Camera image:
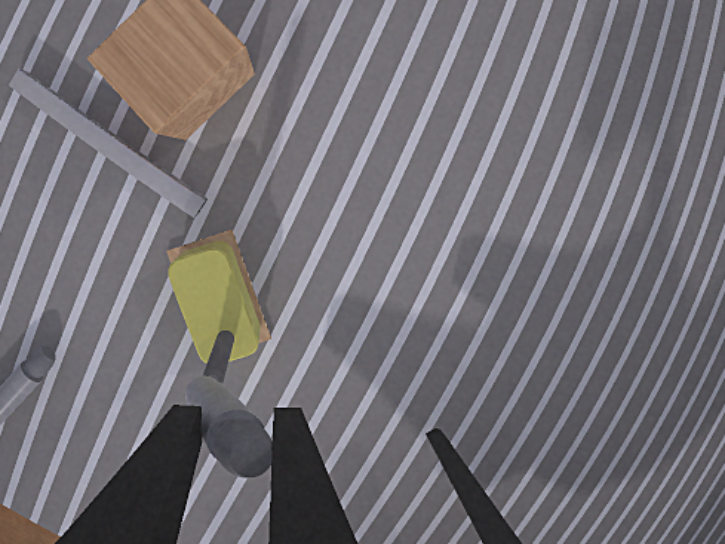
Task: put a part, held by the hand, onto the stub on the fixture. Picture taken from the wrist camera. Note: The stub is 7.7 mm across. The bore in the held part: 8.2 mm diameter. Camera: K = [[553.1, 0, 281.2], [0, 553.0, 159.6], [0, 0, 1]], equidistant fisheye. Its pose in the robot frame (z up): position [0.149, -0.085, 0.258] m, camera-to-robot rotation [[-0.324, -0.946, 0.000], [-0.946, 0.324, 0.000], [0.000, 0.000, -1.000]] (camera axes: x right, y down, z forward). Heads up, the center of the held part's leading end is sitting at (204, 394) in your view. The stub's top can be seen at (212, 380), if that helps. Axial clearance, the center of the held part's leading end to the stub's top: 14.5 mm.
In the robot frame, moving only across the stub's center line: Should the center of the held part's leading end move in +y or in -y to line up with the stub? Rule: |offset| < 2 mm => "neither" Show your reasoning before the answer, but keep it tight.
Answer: Move right ≈ 1.2 mm, along [-0.60, -0.80, 0.00]
Move away from the camera ≈ 0.5 mm, along [-0.80, 0.60, 0.00]
y: 1.2 × -0.8 + 0.5 × 0.6 = -0.7 mm
Answer: neither
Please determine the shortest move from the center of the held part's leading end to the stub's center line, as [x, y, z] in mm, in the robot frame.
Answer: [-1.2, -0.7, 0.0]
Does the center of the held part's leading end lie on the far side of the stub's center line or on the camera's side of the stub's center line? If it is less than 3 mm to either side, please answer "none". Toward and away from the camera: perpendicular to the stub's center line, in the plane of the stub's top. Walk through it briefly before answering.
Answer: Leading end at (204, 394), stub at (212, 380)
Gap along the axis ≈ 14.5 mm
Pushed straight on, it lands at (209, 377)
Its miss has a component of 1.3 px towards the camera
Scale that way ≈ 2.53 px/mm
Offset = 1.3 / 2.53 = 0.5 mm
Answer: none
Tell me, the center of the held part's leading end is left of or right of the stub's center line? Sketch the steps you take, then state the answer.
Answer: Leading end at (204, 394), stub at (212, 380)
Gap along the axis ≈ 14.5 mm
Pushed straight on, it lands at (209, 377)
Its miss has a component of 3.5 px left
Scale that way ≈ 2.85 px/mm
Offset = 3.5 / 2.85 = 1.2 mm
Answer: left
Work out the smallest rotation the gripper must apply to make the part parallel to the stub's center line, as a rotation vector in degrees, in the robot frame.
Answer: [-19, -7, 0]
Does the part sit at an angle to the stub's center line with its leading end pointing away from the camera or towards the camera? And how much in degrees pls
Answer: 17° away
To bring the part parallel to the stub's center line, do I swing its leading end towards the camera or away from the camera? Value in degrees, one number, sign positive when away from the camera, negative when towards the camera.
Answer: -17
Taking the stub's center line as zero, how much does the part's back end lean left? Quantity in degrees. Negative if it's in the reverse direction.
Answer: -11
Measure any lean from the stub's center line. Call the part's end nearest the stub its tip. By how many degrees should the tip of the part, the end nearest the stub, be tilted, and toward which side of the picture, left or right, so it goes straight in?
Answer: 11° to the right
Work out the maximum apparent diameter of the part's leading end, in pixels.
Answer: 38
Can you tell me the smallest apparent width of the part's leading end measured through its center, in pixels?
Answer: 36
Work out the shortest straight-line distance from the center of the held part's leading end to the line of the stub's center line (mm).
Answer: 1.3
